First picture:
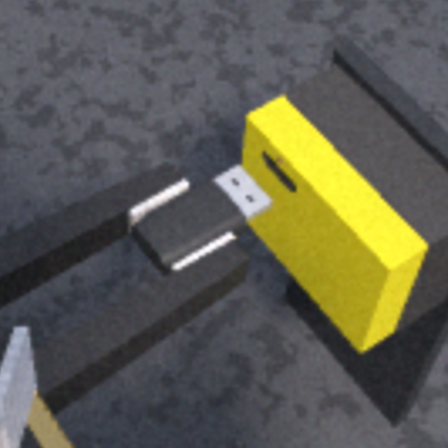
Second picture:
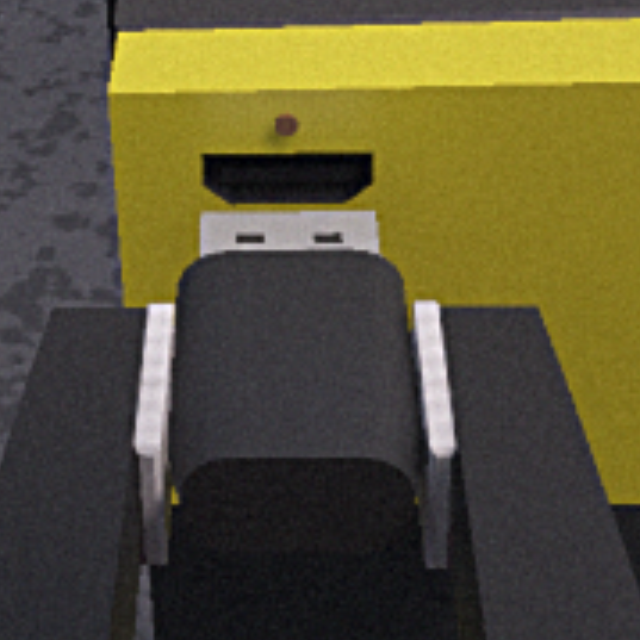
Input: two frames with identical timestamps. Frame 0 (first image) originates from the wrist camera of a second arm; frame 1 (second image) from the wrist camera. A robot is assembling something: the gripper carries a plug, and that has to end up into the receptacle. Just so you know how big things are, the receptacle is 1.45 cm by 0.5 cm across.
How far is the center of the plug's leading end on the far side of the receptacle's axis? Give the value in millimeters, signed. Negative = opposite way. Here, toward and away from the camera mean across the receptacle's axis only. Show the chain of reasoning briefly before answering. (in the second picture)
The second picture: tip at (288, 233), receptacle at (287, 178)
The first picture: tip at (255, 187), receptacle at (278, 172)
Let g be the gap along the axis, d the offset away from the second picture's camera, and s the offset to the right in the second picture
s ≈ 0.0 mm
In the second picture it looks 4.5 mm out along the axis: 0.51 g + 0.86 d = 4.5
In the first picture it looks 7.1 mm out along the axis: 0.91 g + 0.37 d - 0.19 s = 7.1
Solving: g = 7.5 mm, d = 0.8 mm
So: 0.8
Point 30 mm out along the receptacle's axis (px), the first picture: (183, 226)
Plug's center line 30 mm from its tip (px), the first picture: (160, 243)
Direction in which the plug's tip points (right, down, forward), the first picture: [0.82, -0.48, 0.31]
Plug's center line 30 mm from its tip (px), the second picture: (295, 471)
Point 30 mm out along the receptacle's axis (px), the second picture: (289, 393)
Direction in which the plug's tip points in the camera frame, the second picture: [0.06, -0.49, 0.87]
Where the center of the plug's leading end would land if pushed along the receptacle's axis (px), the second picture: (287, 187)
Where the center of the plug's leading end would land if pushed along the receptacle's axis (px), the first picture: (278, 174)

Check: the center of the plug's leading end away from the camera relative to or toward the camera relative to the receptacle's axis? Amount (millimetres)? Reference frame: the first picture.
Away, 0.8 mm

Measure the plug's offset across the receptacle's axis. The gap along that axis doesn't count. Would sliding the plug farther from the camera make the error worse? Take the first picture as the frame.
Yes
